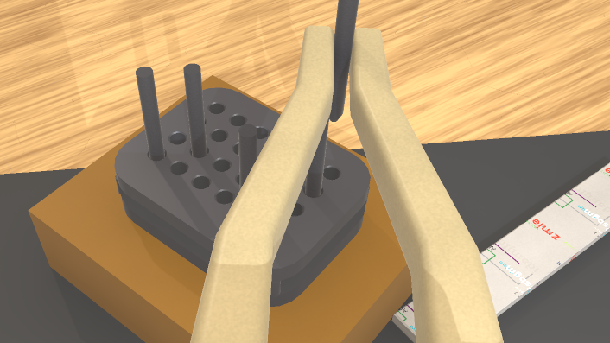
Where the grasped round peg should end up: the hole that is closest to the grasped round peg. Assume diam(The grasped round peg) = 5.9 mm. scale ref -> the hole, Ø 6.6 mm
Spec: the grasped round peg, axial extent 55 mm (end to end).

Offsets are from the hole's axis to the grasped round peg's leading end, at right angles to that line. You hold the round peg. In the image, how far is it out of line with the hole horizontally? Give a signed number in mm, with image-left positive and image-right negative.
+2 mm
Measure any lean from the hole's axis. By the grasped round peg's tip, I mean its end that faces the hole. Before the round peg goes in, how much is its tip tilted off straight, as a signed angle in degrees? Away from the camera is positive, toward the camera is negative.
+2.4°
